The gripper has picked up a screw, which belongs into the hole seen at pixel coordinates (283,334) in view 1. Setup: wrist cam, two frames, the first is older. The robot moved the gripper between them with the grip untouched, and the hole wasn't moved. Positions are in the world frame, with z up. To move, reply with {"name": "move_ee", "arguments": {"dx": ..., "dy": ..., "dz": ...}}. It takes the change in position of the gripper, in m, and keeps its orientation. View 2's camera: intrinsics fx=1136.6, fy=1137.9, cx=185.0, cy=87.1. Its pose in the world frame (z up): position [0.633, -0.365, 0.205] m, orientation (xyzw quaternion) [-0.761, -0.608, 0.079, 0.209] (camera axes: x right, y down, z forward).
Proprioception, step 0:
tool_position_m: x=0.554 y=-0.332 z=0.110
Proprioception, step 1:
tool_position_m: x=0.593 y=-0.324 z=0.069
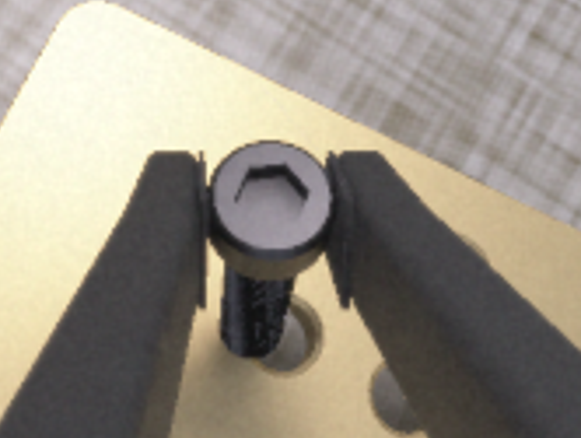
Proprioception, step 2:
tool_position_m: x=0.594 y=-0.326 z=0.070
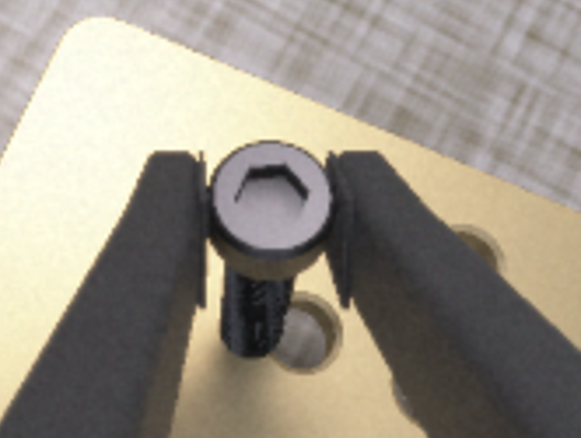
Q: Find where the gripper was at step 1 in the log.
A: x=0.593 y=-0.324 z=0.069
